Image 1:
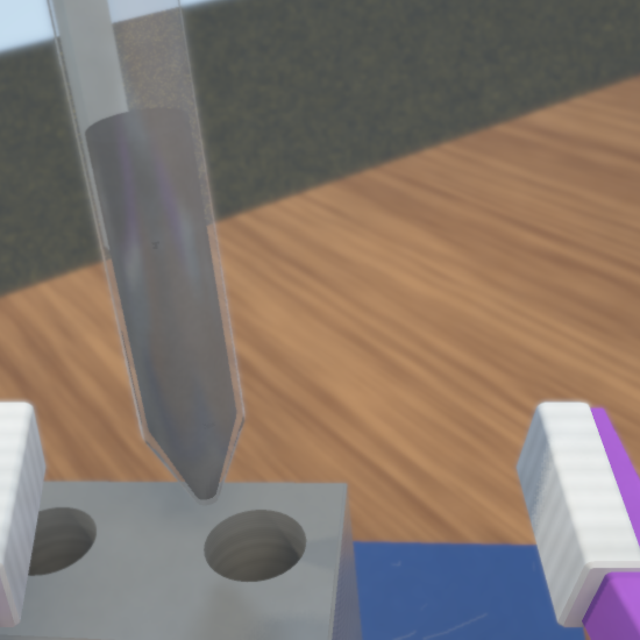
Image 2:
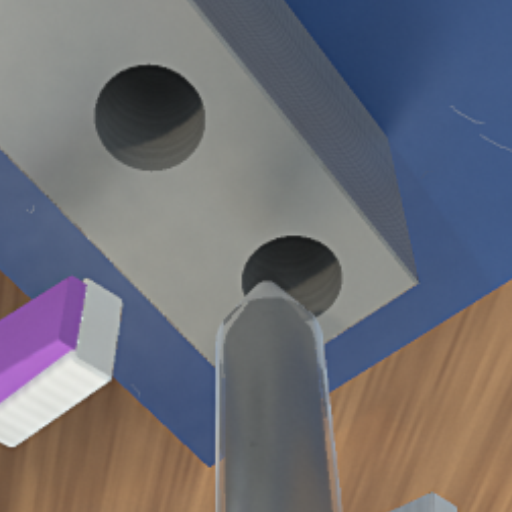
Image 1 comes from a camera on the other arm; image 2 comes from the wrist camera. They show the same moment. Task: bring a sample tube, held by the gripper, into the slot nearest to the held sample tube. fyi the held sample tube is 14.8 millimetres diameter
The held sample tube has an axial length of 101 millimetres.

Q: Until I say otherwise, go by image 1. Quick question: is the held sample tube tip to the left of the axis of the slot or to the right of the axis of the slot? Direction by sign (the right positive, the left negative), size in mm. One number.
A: -6

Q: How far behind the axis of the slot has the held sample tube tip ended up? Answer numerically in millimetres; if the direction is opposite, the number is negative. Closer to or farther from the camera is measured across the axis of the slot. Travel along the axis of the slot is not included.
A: 1

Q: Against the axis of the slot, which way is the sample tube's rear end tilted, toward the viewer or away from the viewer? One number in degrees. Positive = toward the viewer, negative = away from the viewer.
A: 0

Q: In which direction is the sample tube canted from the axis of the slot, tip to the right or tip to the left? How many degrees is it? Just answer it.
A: 0 degrees
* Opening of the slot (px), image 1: (254, 544)
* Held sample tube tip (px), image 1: (206, 497)
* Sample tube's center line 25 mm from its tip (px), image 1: (179, 350)
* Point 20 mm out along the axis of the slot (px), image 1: (237, 436)
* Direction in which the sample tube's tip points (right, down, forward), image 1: [0.14, 0.88, 0.46]
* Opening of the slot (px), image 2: (291, 280)
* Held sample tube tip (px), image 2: (266, 292)
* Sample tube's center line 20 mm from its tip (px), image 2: (271, 372)
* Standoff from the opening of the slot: 10 mm
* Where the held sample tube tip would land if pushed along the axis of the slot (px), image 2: (264, 257)
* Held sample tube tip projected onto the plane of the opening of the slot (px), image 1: (216, 547)
